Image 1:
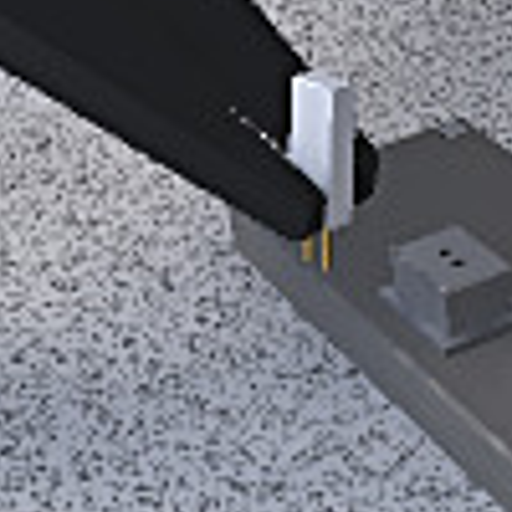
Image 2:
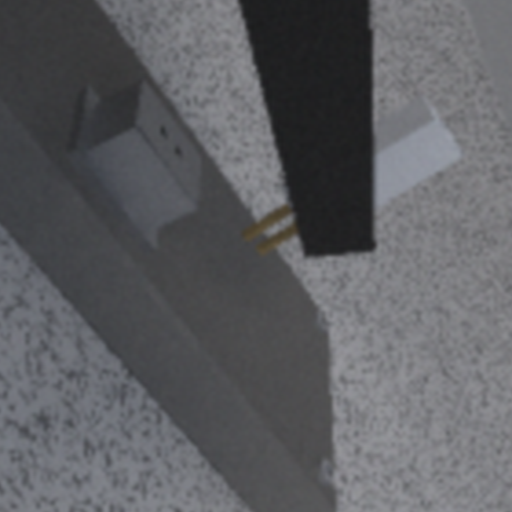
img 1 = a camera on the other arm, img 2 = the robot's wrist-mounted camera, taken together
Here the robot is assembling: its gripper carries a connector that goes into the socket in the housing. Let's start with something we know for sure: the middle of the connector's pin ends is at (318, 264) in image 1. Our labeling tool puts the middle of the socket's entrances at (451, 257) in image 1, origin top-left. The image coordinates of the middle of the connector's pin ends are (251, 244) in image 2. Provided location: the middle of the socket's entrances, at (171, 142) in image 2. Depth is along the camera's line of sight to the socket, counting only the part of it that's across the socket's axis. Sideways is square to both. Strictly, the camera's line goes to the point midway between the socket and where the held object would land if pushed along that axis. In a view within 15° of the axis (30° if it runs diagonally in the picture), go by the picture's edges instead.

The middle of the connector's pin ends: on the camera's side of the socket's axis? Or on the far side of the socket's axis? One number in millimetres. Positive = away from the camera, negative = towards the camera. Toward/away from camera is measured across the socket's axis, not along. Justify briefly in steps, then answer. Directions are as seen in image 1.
Image 1: tip at (318, 264), socket at (451, 257)
Image 2: tip at (251, 244), socket at (171, 142)
Let g be the gap along the axis, d the offset away from image 1's camera, and s the offset to the right in image 1
s ≈ -19.3 mm
In image 1 it looks 0.2 mm out along the axis: 0.85 g + 0.53 d + 0.02 s = 0.2
In image 2 it looks 15.4 mm across the axis (down is positive): -1.0 d - 0.01 s = 15.4
Solving: g = 10.2 mm, d = -15.2 mm
=> -15.2
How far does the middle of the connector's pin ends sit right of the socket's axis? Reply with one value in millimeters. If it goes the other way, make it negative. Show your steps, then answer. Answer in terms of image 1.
Tip at (318, 264), socket at (451, 257)
Gap along the axis ≈ 10.2 mm
Pushed straight in, it lands at (324, 324)
Its miss has a component of 132.1 px left
Scale that way ≈ 6.84 px/mm
Offset = 132.1 / 6.84 = 19.3 mm
=> -19.3
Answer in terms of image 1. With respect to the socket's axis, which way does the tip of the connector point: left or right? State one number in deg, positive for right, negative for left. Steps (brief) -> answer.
Tip at (318, 264)
20 mm back along its center line: (322, 130)
If it were straight, that would be at (305, 139)
The difference has a component of 17.3 px right
At about 7.32 px/mm, that's 17.3 / 7.32 = 2.4 mm
Its tail end leans asin(2.4 / 20) = 7° that way, so its tip points left
=> -7
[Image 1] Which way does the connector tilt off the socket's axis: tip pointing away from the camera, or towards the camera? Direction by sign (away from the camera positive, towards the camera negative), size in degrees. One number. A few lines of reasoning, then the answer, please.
Tip at (318, 264)
20 mm back along its center line: (322, 130)
If it were straight, that would be at (305, 139)
The difference has a component of 9.7 px away from the camera
At about 3.48 px/mm, that's 9.7 / 3.48 = 2.8 mm
Its tail end leans asin(2.8 / 20) = 8° that way, so its tip points towards the camera
=> -8
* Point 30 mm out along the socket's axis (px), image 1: (439, 78)
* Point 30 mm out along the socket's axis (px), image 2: (373, 50)
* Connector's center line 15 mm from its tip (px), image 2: (356, 178)
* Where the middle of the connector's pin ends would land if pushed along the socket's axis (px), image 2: (179, 276)
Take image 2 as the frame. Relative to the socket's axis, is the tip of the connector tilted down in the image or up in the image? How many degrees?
8° down
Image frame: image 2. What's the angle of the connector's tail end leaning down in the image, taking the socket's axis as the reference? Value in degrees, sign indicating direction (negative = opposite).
-8
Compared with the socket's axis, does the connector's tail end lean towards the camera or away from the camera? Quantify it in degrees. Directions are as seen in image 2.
6° away
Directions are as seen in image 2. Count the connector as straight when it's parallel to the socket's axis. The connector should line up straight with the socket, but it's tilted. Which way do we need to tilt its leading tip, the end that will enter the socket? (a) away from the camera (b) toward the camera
a
